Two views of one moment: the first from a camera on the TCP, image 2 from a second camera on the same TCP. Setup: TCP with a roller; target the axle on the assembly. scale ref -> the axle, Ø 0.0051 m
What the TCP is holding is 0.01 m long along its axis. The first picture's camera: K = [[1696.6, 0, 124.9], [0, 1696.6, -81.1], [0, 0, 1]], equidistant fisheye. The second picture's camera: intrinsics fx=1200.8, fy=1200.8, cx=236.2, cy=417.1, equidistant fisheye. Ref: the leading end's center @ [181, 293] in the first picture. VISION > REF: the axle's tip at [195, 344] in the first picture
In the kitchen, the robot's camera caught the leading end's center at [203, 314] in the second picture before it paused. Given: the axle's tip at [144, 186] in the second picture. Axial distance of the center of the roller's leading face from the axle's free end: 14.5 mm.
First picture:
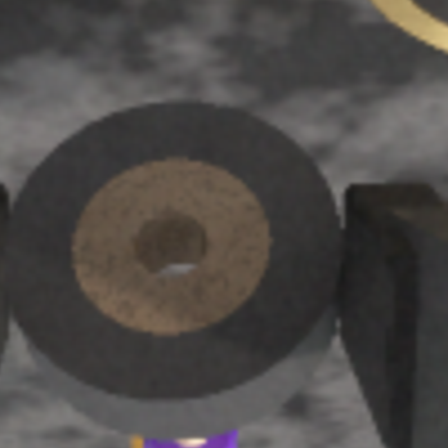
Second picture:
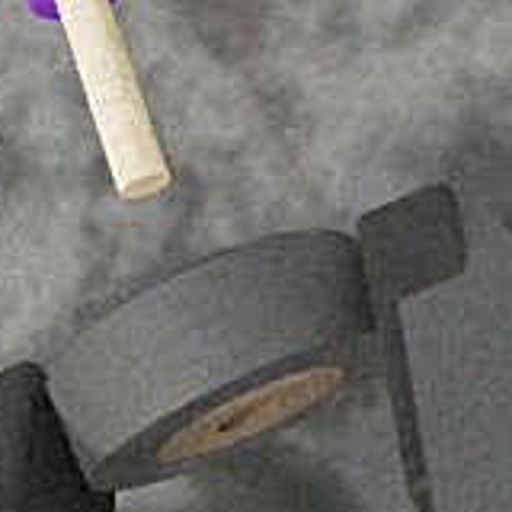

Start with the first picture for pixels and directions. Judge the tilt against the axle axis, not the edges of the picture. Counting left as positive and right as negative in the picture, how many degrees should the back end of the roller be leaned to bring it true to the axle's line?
-6°
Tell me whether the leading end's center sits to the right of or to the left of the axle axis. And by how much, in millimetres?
left, 1.7 mm
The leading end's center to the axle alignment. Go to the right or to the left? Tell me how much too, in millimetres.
right, 1.7 mm
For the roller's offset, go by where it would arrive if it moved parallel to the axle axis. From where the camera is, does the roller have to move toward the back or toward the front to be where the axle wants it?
back
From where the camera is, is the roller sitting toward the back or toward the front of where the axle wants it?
front
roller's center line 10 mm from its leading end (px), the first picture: [171, 246]
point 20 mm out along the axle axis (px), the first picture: [201, 255]
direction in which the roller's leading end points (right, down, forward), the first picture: [0.12, 0.63, 0.77]
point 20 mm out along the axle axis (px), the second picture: [210, 378]
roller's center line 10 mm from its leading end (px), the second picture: [248, 411]
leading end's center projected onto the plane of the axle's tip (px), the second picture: [156, 175]
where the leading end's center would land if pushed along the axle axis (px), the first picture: [178, 356]
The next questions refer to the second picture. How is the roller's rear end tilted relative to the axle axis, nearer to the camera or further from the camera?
nearer
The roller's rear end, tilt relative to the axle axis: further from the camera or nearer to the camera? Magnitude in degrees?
nearer, 2 deg
